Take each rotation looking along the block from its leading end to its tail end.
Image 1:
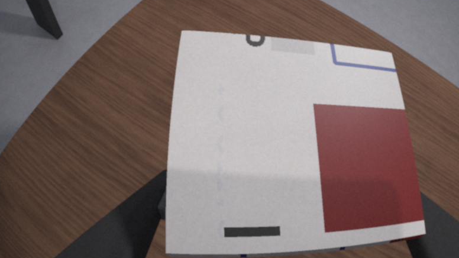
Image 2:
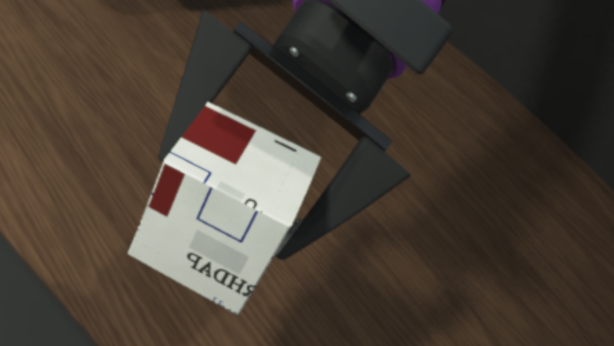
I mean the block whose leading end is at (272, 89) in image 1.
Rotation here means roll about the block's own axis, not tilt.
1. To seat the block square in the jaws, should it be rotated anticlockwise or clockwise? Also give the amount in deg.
Clockwise, 13°

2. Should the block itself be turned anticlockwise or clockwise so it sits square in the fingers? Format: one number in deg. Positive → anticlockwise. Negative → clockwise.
-13
